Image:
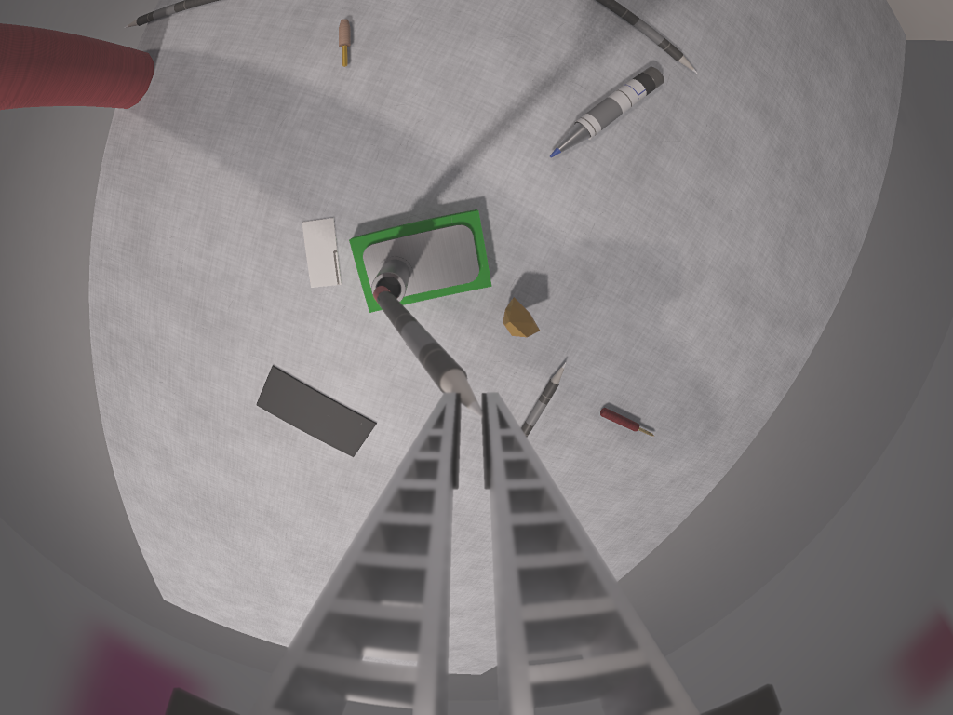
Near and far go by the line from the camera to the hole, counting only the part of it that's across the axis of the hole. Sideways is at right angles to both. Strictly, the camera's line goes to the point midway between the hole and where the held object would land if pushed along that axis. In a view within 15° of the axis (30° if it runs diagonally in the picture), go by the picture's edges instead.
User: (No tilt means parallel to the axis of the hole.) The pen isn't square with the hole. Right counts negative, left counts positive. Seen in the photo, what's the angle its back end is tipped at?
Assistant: -16°
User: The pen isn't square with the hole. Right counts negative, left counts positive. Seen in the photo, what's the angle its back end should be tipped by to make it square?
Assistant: 16°
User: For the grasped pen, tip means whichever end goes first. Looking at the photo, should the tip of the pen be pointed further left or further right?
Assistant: It should be pointed further right.
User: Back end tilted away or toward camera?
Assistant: toward
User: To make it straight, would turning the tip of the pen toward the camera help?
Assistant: Yes
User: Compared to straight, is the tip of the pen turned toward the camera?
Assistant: No
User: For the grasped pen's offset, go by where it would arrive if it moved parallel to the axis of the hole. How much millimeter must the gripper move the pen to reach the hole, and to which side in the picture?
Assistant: 3.3 mm to the right
